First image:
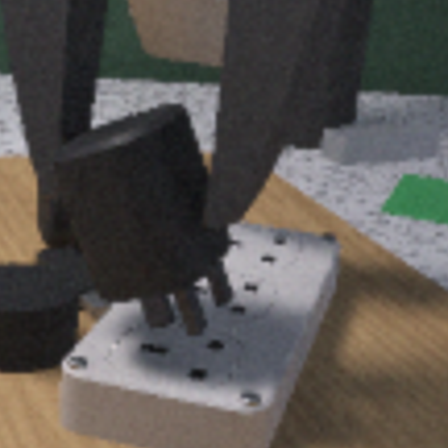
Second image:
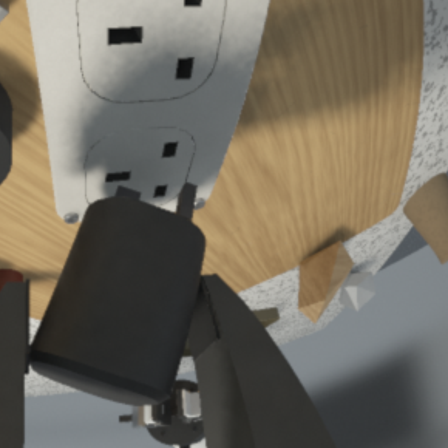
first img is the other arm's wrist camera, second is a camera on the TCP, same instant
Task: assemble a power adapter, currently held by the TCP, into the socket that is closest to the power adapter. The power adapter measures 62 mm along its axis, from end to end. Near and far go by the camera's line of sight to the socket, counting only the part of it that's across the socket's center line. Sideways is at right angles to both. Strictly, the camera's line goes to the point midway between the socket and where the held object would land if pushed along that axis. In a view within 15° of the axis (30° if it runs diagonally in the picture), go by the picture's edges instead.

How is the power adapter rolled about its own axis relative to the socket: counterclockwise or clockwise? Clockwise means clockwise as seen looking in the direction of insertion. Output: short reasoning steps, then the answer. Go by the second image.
Across its leading end, its midline runs from [117, 187] to [182, 209]
Matched to the socket, that would run from [116, 190] to [183, 206]
So it's rolled about 8° clockwise
Answer: Clockwise
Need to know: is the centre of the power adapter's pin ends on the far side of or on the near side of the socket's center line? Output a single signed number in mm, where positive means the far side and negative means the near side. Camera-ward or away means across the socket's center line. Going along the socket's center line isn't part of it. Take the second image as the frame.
0.0
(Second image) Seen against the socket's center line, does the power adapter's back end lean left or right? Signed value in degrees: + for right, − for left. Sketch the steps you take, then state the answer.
Leading end at [150, 198]
50 mm back along its center line: [105, 345]
If it were straight, that would be at [183, 350]
The difference has a component of 75.5 px left
At about 3.77 px/mm, that's 75.5 / 3.77 = 20.0 mm
Its back end leans asin(20.0 / 50) = 24° that way, so its leading end points right
Answer: -24
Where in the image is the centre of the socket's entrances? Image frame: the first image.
[176, 353]
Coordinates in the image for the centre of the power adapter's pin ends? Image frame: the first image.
[184, 321]
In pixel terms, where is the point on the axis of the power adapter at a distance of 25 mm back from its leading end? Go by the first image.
[157, 245]
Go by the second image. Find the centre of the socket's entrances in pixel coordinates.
[139, 174]
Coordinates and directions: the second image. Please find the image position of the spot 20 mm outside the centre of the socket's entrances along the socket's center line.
[151, 223]
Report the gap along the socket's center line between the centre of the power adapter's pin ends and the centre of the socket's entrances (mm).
10.7 mm
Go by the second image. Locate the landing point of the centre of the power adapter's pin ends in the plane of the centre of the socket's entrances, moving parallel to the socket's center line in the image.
[143, 173]
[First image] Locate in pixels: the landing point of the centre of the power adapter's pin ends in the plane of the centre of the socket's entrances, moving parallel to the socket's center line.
[181, 353]
